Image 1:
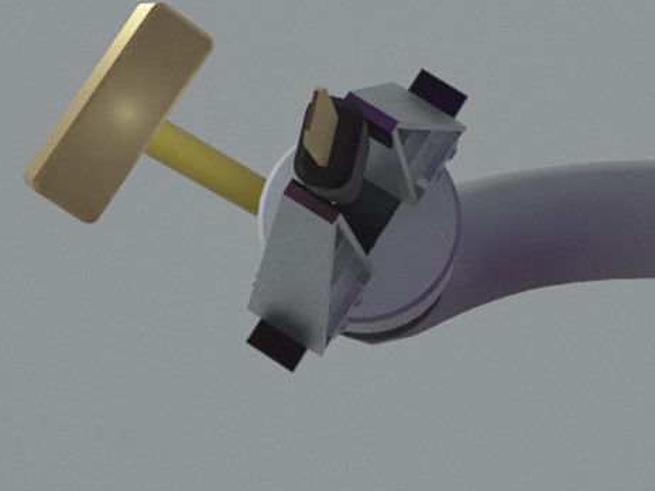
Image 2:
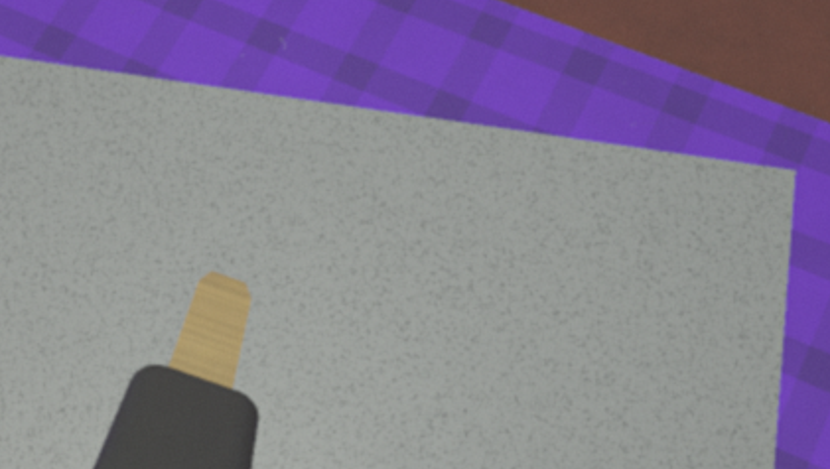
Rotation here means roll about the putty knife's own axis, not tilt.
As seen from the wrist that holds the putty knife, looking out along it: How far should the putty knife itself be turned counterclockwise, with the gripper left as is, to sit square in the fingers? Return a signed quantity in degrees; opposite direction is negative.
19
